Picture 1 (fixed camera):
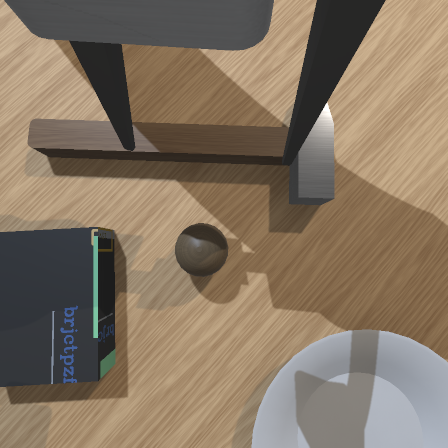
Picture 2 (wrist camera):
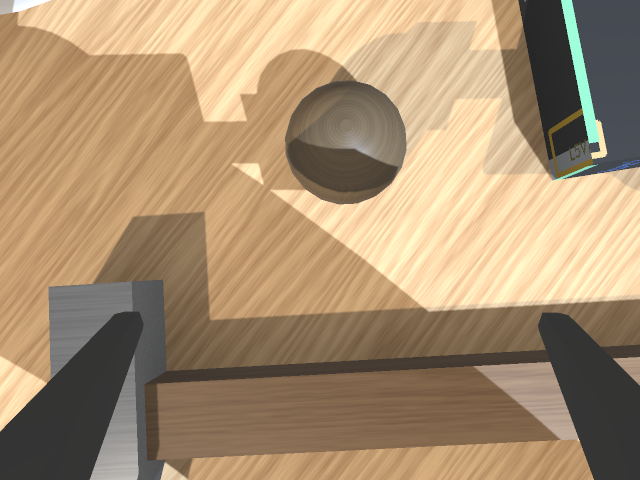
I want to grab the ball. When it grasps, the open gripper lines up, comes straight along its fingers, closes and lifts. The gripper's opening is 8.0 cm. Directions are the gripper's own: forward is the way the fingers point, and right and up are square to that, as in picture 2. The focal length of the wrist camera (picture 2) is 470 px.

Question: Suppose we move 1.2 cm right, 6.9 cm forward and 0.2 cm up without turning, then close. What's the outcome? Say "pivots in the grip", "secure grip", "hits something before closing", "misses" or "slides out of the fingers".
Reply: secure grip

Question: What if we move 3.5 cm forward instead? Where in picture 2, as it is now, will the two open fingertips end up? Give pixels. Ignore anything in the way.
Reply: (186, 220) and (492, 219)

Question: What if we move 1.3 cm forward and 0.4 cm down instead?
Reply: (164, 288) and (515, 288)
